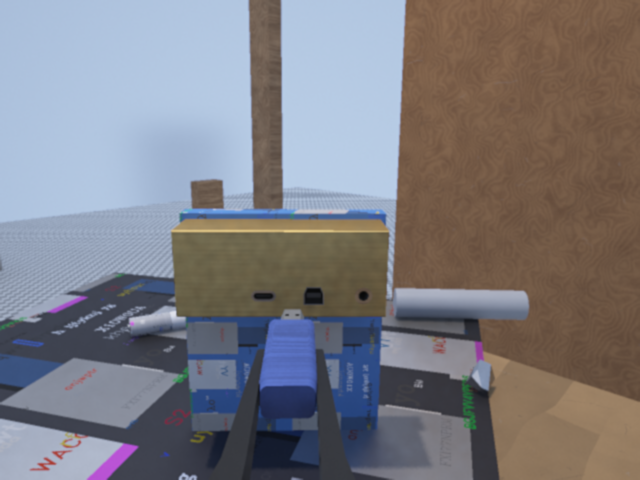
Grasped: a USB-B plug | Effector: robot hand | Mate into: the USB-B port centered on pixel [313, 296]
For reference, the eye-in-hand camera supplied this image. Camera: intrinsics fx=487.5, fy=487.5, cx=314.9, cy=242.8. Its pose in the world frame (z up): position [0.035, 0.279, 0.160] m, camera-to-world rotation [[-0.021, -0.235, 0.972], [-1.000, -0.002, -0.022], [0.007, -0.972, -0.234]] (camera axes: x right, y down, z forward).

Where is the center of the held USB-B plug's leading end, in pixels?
[292, 318]
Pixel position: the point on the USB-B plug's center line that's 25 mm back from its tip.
[290, 350]
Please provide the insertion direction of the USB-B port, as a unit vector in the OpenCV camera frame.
[-0.02, -0.23, 0.97]
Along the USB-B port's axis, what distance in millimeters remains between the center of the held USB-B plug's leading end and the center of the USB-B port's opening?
42.6 mm
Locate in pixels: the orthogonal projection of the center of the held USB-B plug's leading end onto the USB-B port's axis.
[315, 336]
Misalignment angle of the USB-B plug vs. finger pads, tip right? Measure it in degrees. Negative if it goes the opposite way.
0
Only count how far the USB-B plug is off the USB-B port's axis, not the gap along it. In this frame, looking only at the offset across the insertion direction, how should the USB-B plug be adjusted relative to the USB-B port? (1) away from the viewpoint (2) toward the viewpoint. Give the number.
1
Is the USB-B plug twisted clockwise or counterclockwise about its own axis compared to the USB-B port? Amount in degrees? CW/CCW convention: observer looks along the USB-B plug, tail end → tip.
0 deg
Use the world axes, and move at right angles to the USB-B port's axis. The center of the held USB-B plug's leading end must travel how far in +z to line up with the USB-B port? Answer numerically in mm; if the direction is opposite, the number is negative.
-6.8
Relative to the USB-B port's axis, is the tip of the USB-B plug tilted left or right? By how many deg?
0 deg
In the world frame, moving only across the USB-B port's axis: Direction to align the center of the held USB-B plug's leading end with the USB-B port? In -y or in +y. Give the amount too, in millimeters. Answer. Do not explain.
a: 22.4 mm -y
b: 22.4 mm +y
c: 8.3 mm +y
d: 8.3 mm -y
d
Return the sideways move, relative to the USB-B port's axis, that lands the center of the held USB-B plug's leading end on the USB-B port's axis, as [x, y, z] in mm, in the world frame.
[0.0, -8.3, -6.8]
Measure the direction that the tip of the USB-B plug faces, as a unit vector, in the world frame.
[1.00, 0.00, 0.00]
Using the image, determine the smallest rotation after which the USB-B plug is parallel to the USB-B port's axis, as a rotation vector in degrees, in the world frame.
[0, 0, 0]
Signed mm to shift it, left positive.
-8.3 mm
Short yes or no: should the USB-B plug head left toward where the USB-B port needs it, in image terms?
No
